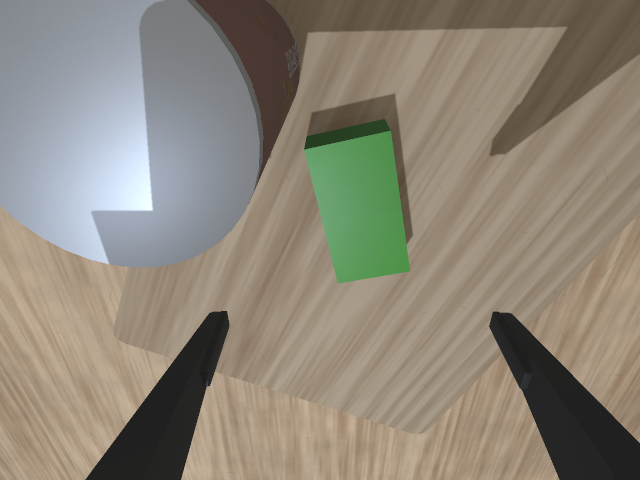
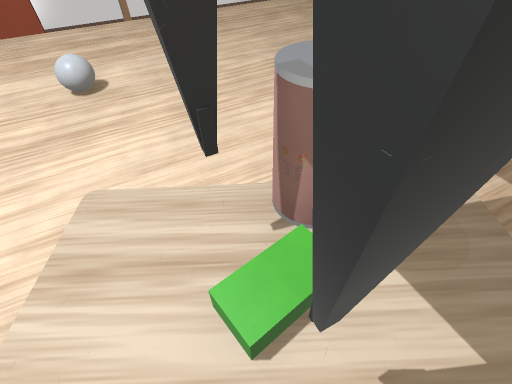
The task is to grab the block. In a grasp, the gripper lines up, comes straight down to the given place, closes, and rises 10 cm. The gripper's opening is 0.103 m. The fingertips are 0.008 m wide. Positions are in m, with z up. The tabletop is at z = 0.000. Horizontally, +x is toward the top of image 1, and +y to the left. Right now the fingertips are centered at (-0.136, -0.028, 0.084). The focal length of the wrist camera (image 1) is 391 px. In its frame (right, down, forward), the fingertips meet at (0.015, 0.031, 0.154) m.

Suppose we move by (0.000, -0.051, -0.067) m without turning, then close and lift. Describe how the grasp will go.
A finger hits the block on the way in.

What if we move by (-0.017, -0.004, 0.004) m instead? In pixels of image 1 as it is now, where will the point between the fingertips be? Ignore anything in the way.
(366, 356)

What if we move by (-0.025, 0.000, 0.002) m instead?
(355, 367)

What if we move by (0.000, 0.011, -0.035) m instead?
(331, 267)

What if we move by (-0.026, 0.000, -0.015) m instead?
(353, 339)
